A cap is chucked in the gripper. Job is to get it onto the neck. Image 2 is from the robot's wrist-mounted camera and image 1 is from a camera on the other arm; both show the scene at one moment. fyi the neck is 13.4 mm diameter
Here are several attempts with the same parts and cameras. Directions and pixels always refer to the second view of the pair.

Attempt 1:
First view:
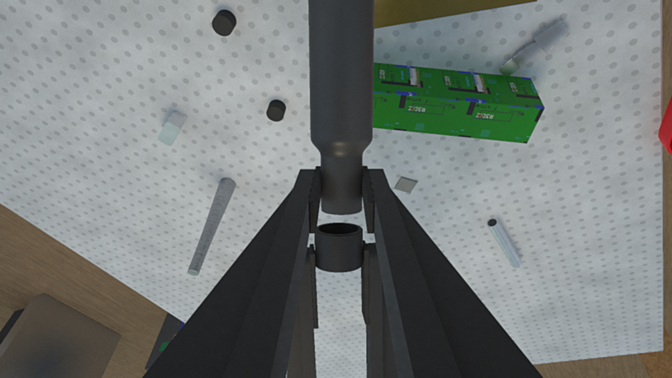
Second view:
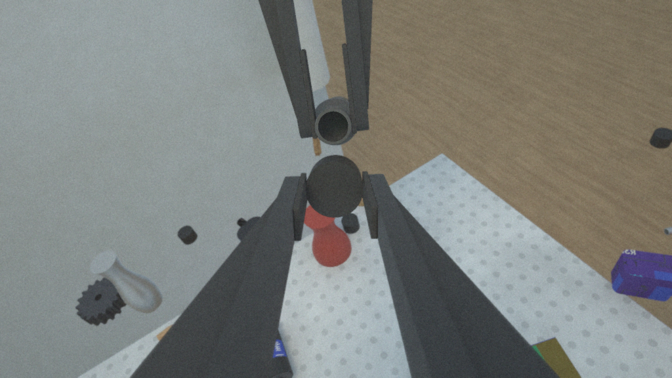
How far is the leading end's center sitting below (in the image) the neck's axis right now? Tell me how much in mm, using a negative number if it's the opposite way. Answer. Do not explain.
+17.6
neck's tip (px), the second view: [333, 126]

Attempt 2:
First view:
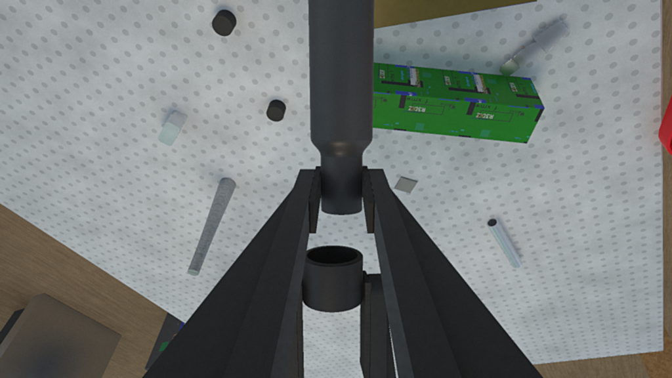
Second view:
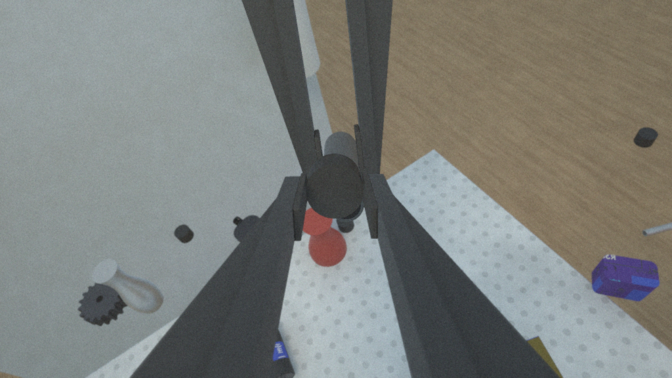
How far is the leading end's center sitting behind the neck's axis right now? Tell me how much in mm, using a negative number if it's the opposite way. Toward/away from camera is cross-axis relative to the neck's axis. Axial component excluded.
-14.2
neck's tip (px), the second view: [346, 205]

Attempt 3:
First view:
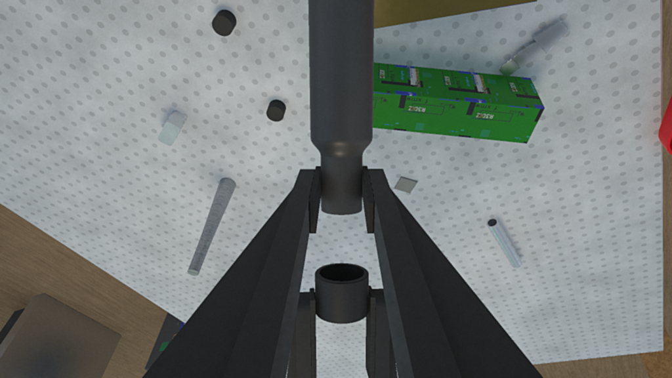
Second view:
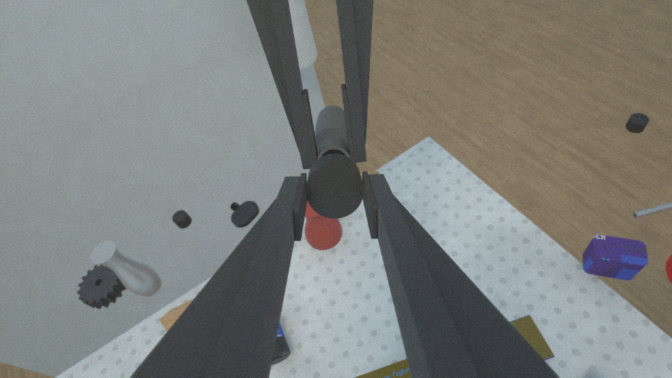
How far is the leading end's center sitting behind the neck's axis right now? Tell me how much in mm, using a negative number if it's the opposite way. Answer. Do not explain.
0.0
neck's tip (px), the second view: [334, 162]

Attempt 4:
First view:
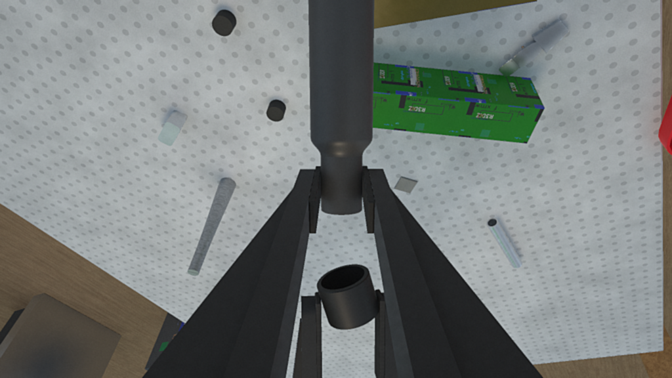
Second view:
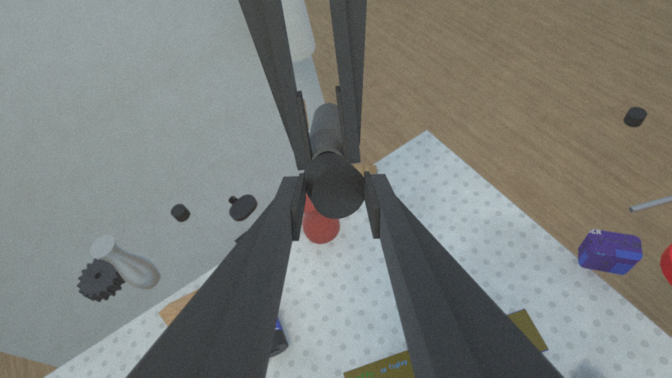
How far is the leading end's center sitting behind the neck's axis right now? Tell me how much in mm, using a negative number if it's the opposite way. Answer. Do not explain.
-1.8
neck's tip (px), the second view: [328, 164]
